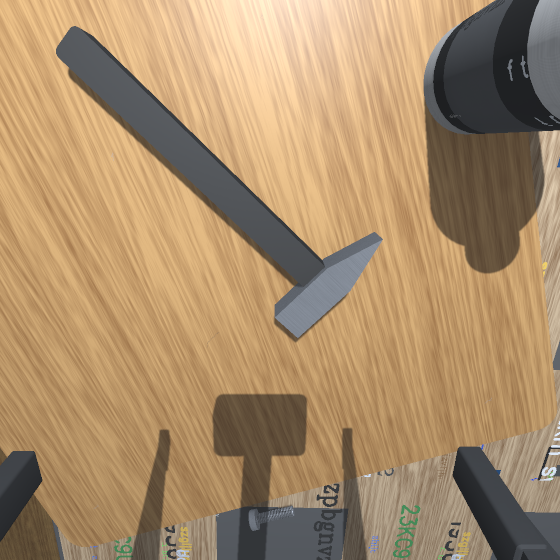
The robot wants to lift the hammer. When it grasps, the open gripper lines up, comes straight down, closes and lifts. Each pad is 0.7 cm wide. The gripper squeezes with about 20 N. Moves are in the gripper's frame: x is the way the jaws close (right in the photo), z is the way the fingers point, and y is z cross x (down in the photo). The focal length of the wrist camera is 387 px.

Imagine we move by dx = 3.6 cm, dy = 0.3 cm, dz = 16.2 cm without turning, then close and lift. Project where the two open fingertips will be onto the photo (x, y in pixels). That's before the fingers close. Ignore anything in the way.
(240, 272) and (399, 271)

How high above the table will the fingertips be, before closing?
0.9 cm

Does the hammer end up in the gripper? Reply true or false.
true
